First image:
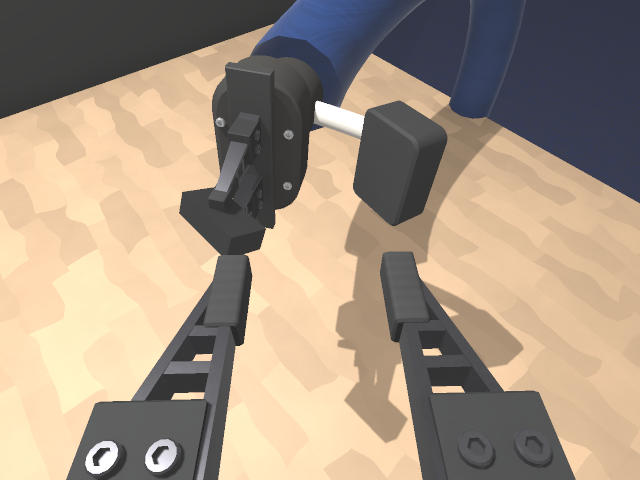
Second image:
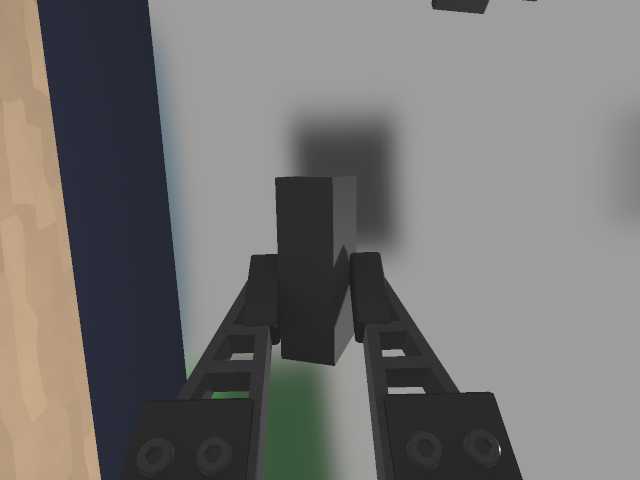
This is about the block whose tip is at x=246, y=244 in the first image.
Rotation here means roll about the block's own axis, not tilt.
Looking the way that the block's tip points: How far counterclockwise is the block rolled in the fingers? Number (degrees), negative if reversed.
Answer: 19
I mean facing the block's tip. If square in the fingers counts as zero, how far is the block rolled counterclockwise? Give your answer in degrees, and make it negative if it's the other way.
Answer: -19
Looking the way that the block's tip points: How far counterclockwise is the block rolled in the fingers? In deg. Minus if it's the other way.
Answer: 19
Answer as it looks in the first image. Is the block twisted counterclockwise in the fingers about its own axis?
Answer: no
